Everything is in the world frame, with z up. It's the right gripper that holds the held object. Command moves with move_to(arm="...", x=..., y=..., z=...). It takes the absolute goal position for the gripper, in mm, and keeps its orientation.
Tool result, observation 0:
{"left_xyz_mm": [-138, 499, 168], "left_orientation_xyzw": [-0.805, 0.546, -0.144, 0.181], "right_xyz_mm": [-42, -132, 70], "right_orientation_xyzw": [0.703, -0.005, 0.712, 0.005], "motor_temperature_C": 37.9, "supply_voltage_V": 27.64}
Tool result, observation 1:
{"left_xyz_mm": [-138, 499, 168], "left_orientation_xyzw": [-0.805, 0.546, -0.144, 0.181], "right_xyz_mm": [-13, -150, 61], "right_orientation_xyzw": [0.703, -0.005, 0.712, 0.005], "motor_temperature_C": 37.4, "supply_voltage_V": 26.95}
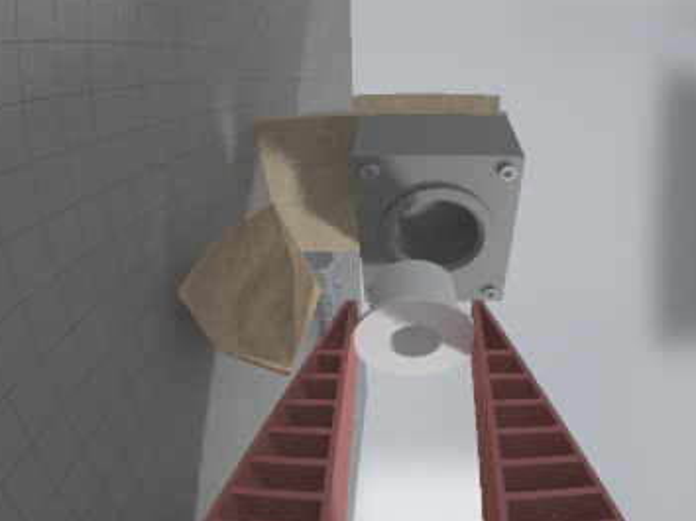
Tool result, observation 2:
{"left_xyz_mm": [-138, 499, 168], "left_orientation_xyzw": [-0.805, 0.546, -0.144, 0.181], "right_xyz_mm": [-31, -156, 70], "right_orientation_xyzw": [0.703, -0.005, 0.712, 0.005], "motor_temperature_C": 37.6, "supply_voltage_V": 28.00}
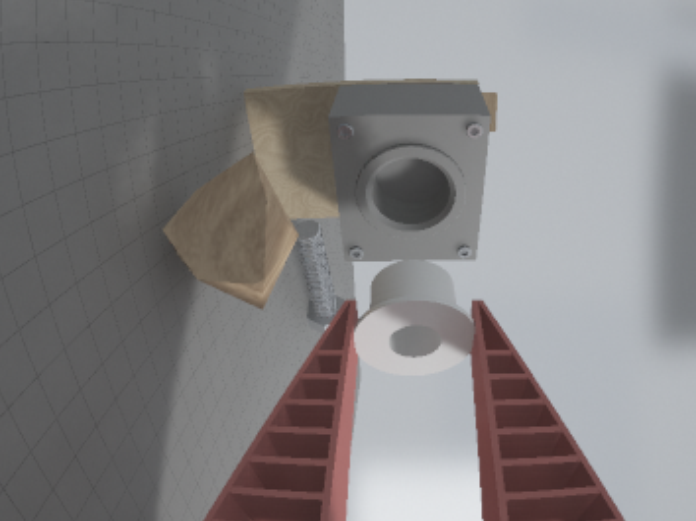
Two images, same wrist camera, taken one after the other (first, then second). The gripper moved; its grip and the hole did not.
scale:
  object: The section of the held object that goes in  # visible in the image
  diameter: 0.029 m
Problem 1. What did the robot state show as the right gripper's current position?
[-31, -156, 70]
